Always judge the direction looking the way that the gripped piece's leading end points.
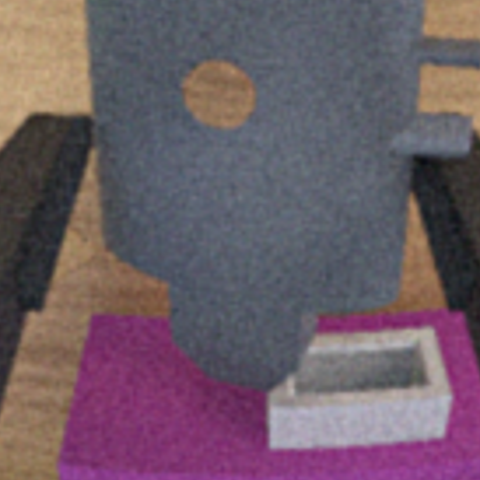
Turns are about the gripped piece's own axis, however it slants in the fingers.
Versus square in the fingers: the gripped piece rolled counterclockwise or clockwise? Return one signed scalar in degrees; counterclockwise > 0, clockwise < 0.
-20
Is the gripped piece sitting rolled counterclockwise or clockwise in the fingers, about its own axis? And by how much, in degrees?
20 deg clockwise
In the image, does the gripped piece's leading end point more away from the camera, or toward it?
Away
